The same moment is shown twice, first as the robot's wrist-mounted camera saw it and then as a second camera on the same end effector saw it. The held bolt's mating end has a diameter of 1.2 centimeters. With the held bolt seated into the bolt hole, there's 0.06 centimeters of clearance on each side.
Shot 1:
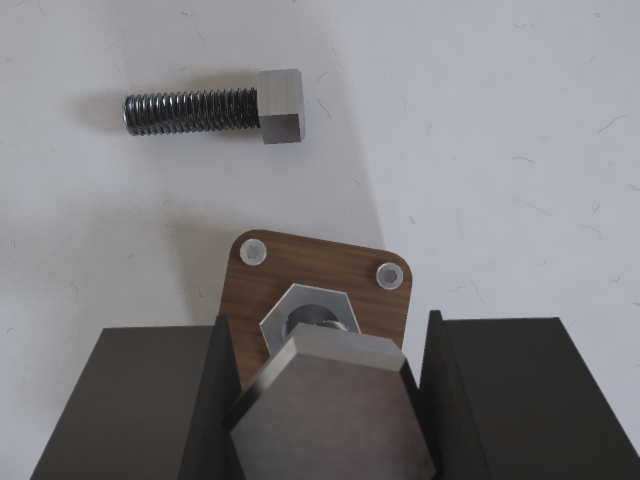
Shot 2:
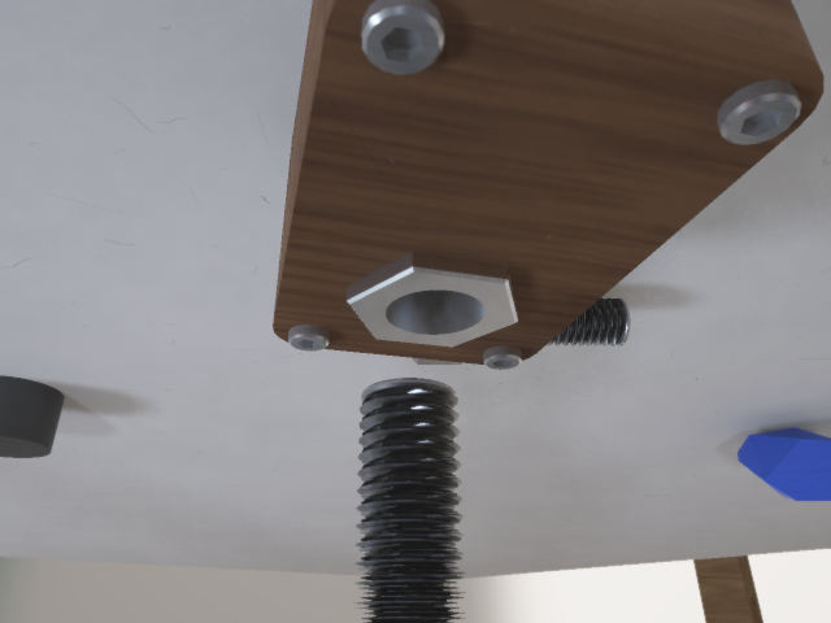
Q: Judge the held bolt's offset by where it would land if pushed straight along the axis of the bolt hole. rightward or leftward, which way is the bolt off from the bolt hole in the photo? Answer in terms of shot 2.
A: leftward
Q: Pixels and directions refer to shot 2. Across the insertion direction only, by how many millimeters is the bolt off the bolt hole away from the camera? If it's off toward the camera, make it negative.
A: -2 mm
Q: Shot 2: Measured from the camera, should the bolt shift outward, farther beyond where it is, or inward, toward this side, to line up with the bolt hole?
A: Outward
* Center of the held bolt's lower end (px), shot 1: x=329, y=350
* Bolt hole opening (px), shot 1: x=311, y=334
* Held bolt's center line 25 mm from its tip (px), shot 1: x=330, y=381
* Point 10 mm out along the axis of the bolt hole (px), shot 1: x=310, y=341
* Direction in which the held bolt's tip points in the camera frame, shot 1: [0.03, 0.06, 1.00]
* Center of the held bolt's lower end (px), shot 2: x=408, y=393
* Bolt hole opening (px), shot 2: x=435, y=313
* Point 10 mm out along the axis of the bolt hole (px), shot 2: x=437, y=385
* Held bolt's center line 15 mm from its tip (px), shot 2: x=409, y=523
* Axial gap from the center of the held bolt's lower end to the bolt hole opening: 12 mm
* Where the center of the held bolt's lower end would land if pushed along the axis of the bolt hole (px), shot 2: x=408, y=308
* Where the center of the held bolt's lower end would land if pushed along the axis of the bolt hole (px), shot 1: x=328, y=340
